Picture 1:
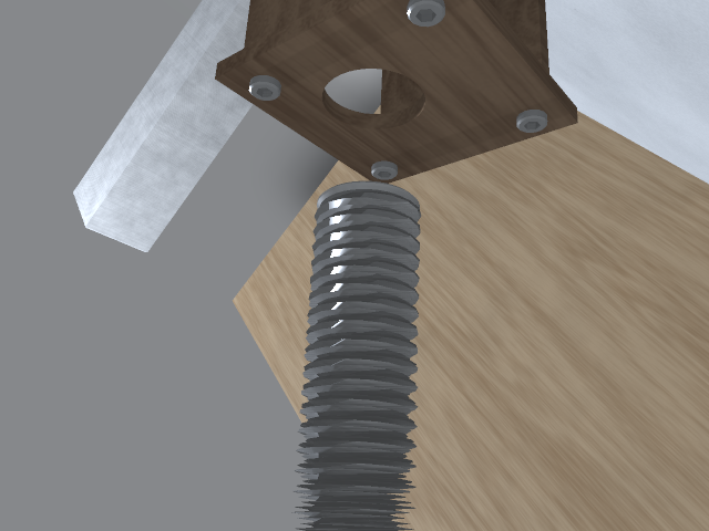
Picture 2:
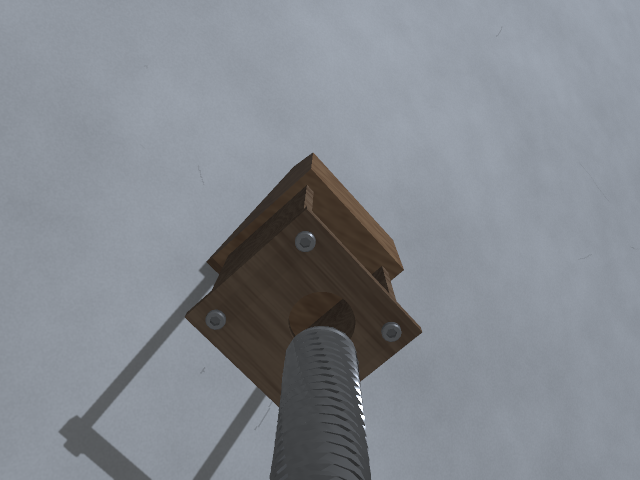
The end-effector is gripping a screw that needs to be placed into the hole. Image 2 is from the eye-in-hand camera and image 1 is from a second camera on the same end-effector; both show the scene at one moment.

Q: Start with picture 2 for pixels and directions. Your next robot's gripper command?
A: It's lined up and straight, so push it straight in.
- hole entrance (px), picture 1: [373, 101]
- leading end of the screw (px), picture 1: [368, 204]
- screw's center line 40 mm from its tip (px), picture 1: [354, 483]
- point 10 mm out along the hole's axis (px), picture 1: [370, 156]
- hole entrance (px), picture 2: [321, 323]
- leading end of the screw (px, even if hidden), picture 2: [321, 357]
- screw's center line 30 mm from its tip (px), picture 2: [320, 439]
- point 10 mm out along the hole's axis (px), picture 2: [321, 341]
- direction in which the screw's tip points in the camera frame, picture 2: [0.00, -0.29, 0.96]
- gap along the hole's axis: 18.2 mm
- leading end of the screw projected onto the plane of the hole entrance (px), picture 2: [321, 323]
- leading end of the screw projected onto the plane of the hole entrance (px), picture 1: [373, 101]
